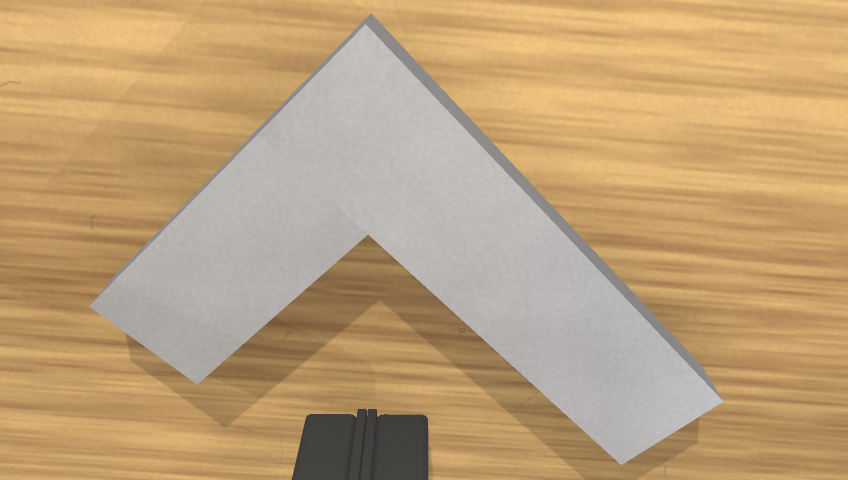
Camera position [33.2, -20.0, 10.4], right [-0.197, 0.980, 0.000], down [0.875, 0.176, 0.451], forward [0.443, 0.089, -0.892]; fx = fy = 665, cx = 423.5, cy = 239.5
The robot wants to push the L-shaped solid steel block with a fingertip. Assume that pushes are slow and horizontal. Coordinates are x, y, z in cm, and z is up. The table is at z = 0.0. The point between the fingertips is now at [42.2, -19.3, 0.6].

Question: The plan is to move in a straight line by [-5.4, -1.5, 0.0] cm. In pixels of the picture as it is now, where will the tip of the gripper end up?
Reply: [330, 148]

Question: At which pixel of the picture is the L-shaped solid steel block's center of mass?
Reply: [421, 263]

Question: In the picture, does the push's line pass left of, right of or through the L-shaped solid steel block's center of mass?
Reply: Left of it

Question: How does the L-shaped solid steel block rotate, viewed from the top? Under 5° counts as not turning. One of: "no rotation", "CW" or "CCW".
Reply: CW
